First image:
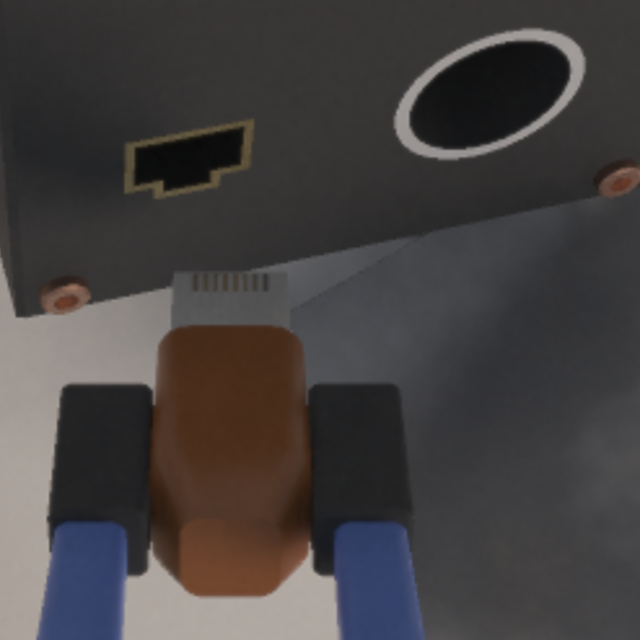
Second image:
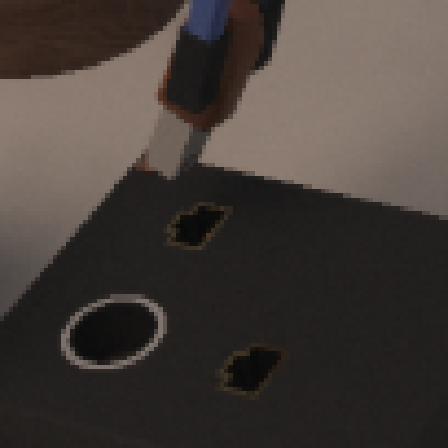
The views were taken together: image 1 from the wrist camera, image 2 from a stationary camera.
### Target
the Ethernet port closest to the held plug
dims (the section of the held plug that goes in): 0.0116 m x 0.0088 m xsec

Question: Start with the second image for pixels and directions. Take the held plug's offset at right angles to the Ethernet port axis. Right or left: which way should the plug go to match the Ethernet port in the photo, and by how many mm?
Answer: Right, 1.6 mm
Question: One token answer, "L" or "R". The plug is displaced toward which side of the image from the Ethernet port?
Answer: L
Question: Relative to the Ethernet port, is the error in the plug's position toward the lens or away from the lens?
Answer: Away from the lens
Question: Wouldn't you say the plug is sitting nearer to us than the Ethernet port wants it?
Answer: No
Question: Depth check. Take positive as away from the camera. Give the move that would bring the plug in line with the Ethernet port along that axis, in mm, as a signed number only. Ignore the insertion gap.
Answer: -1.6
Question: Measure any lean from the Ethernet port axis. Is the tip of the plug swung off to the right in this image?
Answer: No.
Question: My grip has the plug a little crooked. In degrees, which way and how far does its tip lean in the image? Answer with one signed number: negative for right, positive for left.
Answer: 30°
